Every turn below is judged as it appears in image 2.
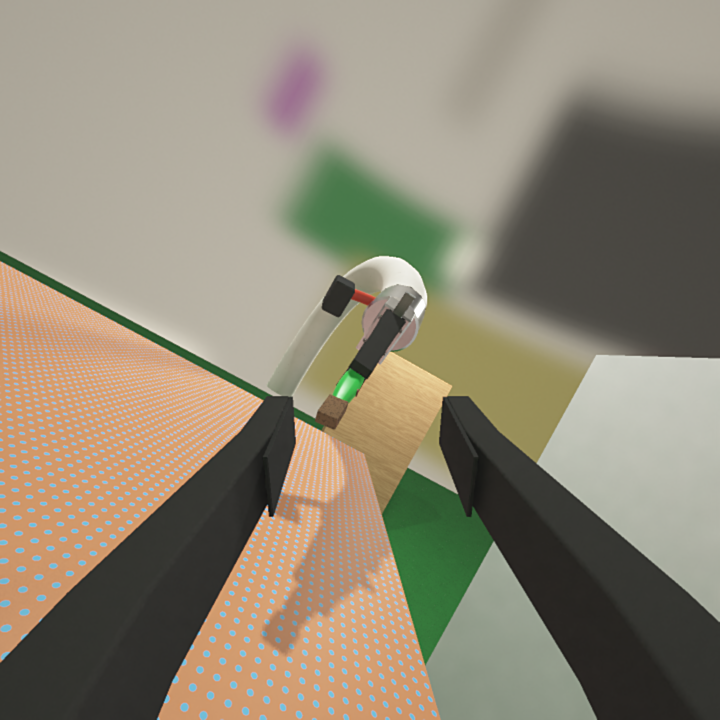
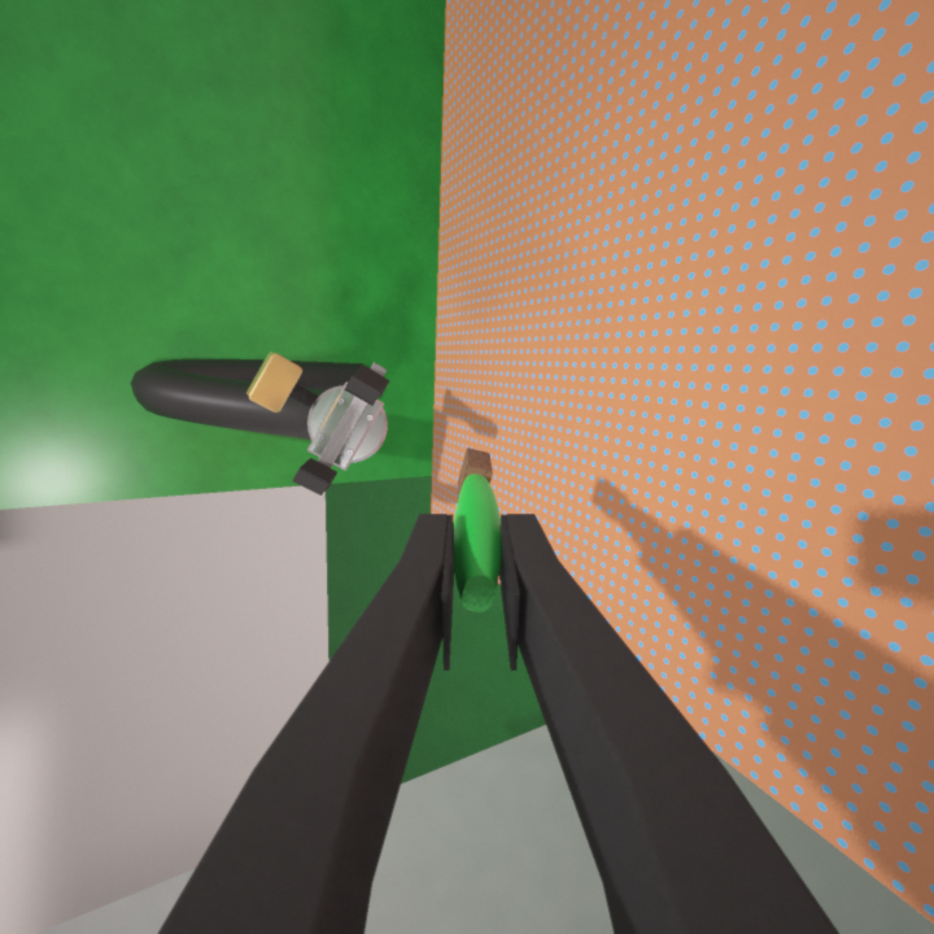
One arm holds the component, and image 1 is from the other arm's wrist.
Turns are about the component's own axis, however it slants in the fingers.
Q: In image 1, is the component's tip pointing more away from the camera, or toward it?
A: Toward
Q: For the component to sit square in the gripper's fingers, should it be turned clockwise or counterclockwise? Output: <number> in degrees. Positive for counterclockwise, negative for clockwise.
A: 14
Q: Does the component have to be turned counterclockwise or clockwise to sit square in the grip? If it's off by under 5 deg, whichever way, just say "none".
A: Counterclockwise
